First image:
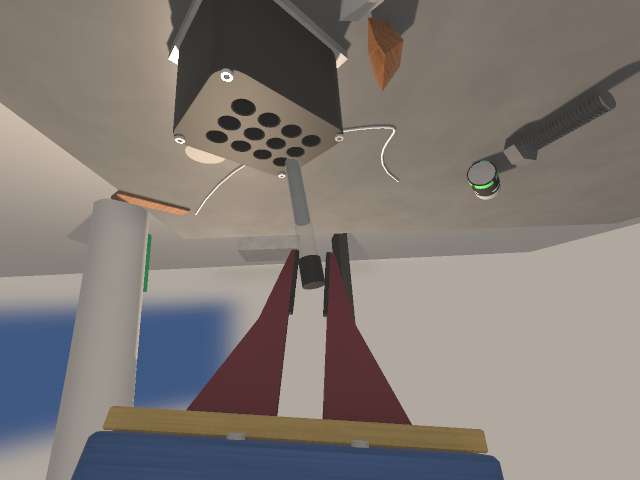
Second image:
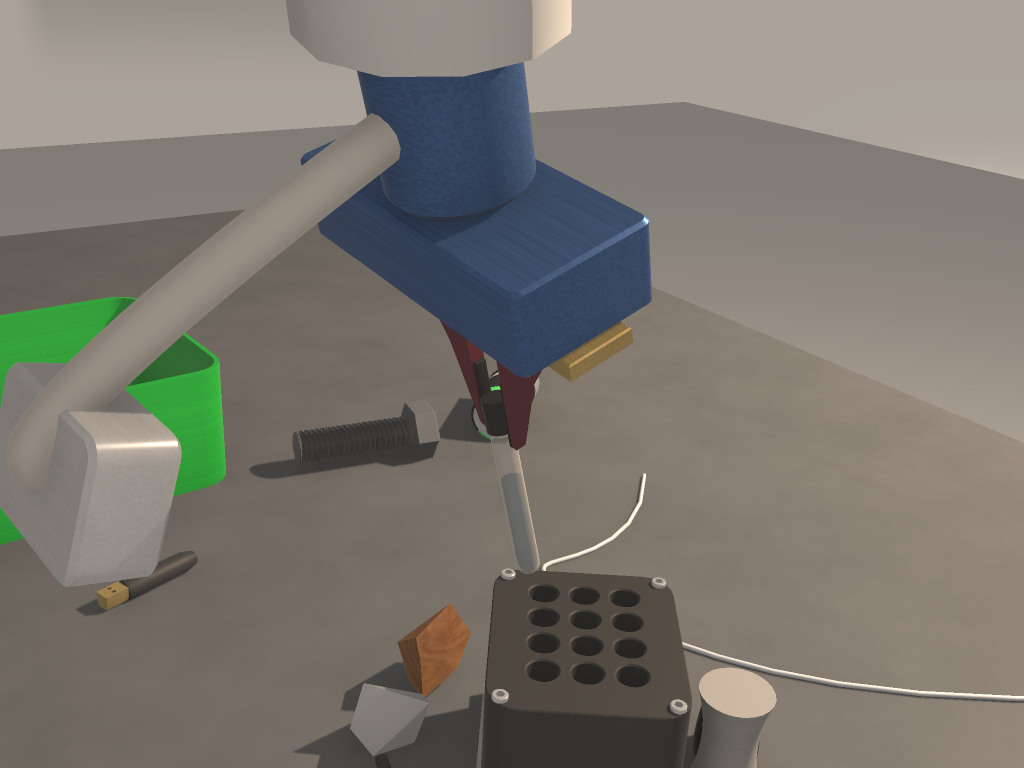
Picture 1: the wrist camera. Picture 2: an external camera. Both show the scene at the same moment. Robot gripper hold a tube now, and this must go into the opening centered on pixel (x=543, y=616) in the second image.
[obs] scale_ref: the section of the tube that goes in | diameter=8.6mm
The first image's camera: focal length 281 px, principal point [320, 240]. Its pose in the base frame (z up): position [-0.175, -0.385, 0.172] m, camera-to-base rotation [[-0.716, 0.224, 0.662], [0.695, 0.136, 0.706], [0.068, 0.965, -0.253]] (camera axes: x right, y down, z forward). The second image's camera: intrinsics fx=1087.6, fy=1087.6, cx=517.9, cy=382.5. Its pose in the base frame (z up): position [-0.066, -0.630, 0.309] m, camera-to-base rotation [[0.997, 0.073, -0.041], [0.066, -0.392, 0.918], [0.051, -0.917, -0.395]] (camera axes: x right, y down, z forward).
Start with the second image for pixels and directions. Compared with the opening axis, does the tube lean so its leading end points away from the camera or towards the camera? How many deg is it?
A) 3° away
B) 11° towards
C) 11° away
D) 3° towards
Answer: A
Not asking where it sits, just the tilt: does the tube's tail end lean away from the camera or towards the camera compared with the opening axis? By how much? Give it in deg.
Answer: 3° towards
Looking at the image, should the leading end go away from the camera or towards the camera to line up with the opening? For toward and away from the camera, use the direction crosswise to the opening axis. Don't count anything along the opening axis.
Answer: Away
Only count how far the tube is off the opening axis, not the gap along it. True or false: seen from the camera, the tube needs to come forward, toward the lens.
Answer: False
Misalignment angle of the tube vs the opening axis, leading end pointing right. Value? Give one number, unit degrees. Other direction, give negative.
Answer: 12
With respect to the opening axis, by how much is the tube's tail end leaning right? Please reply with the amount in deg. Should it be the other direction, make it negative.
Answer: -12
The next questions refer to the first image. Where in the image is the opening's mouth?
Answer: [291, 131]
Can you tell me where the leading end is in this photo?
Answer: [291, 159]
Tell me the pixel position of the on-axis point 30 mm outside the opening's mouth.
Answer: [293, 177]
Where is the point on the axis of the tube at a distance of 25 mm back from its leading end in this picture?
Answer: [298, 196]
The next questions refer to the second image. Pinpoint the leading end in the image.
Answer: [529, 571]
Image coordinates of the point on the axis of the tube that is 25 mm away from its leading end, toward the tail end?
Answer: [518, 514]
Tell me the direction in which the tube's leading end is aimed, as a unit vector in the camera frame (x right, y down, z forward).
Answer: [0.17, 0.89, 0.43]
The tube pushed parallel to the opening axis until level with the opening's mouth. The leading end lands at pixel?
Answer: [526, 625]
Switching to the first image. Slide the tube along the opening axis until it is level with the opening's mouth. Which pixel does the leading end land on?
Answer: [289, 121]
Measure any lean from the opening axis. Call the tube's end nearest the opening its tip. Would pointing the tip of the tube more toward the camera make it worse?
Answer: No
